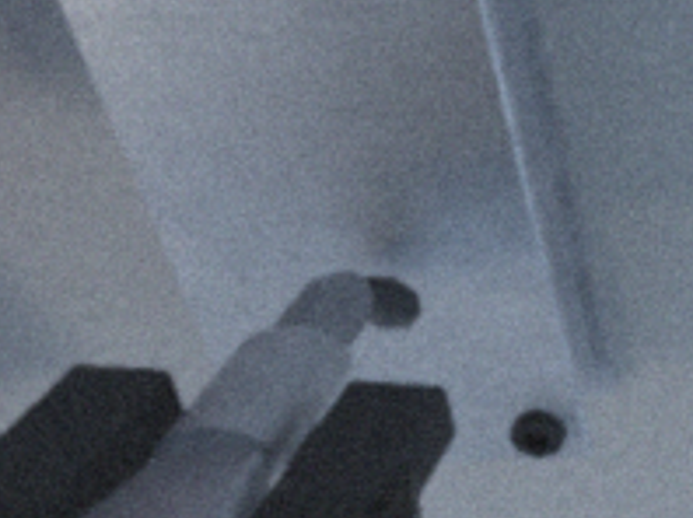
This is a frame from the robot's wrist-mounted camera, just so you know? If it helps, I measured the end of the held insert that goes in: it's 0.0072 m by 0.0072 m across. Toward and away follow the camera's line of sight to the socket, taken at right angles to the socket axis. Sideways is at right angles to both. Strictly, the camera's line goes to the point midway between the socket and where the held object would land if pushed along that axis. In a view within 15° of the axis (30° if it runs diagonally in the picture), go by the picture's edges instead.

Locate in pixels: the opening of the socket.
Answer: (386, 303)
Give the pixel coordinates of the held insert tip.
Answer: (351, 285)
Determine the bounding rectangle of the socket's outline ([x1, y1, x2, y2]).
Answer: [350, 277, 420, 329]
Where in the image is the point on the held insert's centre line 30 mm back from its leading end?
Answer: (195, 489)
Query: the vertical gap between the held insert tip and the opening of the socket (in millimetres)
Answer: 3.5 mm
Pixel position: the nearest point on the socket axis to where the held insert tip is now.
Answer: (373, 322)
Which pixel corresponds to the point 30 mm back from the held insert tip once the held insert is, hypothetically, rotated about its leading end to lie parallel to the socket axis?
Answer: (211, 488)
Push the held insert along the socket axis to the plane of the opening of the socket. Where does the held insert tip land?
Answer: (364, 267)
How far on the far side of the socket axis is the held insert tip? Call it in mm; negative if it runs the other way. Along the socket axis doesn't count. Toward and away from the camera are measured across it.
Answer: -3.5
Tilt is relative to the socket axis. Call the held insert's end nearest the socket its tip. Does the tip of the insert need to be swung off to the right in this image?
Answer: No.
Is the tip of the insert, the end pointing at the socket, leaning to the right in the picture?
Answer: Yes
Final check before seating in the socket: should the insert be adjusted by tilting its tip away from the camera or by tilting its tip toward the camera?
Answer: It should be adjusted by tilting its tip 2° away from the camera.
